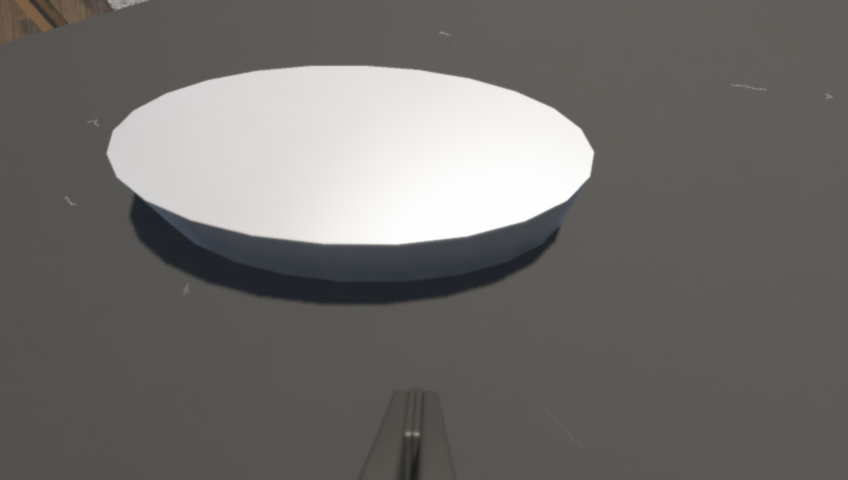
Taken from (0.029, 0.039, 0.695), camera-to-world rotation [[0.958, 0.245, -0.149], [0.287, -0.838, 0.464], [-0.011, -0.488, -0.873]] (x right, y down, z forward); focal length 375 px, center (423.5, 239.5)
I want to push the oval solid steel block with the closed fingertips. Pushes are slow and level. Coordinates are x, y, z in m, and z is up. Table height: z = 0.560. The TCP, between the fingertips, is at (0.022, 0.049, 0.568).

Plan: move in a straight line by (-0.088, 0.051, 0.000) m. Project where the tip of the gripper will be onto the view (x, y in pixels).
(246, 210)

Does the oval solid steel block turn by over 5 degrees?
Yes
